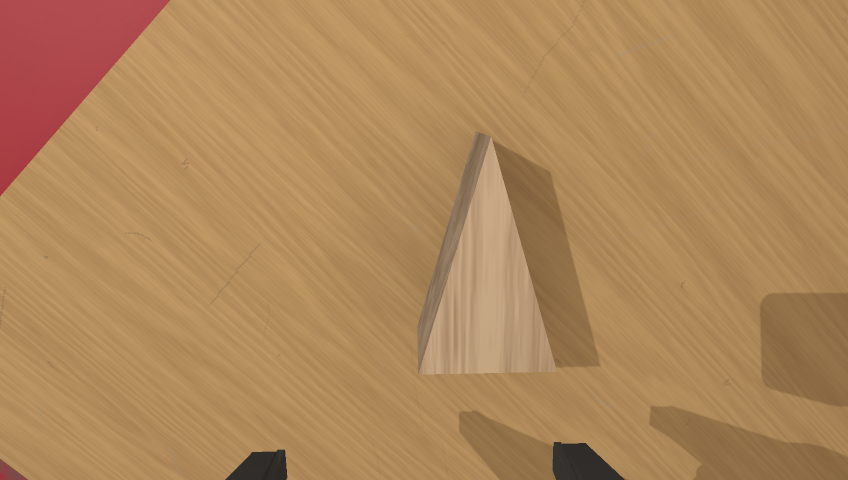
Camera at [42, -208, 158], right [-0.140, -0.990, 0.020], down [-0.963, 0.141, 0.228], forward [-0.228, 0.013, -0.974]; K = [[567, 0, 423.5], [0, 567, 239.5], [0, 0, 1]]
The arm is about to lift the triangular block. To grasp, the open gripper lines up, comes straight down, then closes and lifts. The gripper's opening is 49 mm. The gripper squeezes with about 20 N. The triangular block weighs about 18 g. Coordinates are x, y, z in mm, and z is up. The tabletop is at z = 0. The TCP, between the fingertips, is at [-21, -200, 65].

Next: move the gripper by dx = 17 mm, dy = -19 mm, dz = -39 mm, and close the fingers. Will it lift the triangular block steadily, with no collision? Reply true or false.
true

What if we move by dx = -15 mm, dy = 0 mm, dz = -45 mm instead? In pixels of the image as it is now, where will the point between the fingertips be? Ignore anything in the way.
[425, 406]
